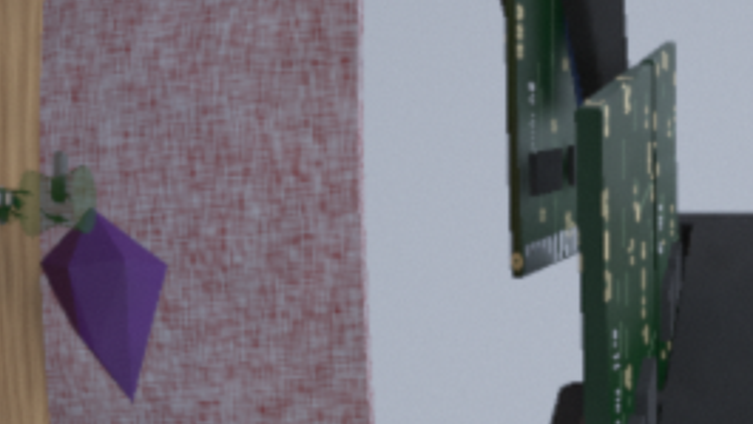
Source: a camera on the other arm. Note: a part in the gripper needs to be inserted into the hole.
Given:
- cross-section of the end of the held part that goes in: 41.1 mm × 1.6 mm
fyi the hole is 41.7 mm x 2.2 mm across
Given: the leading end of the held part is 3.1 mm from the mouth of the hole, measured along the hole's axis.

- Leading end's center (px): (572, 254)
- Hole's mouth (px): (680, 248)
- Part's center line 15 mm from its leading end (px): (569, 148)
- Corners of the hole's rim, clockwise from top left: (679, 222), (692, 222), (681, 281), (666, 281)
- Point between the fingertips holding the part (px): (578, 108)
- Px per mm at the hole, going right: 6.4
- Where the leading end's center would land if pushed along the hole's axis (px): (572, 276)
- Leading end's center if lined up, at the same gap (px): (680, 228)
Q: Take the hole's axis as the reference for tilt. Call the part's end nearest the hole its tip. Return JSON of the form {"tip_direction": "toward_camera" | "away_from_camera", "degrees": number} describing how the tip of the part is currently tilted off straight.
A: {"tip_direction": "toward_camera", "degrees": 4}
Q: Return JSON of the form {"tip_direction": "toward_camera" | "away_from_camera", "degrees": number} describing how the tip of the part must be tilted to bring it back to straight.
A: {"tip_direction": "away_from_camera", "degrees": 4}
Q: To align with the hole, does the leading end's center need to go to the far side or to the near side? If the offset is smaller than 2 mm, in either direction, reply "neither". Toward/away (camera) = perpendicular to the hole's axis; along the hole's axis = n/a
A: Far side
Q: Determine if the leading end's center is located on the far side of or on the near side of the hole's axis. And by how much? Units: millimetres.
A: 16.2 mm to the near side
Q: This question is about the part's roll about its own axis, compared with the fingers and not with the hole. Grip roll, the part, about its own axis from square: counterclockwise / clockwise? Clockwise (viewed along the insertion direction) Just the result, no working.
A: Counterclockwise
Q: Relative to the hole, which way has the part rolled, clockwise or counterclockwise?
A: Clockwise
